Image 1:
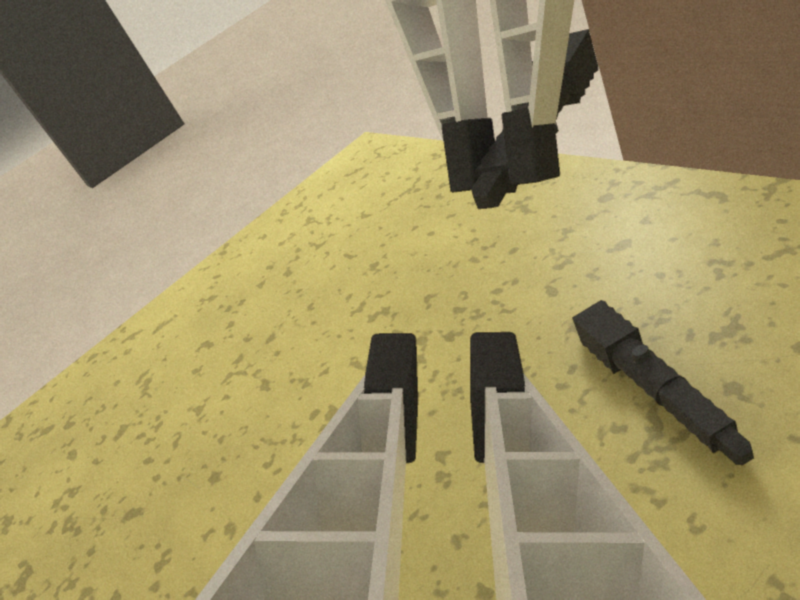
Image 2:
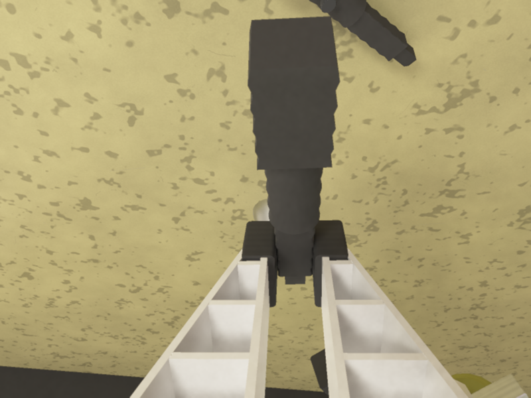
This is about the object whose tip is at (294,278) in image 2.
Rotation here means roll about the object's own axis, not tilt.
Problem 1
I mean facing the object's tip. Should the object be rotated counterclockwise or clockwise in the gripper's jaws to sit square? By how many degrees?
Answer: 1 degree counterclockwise
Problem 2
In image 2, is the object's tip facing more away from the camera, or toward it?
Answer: away
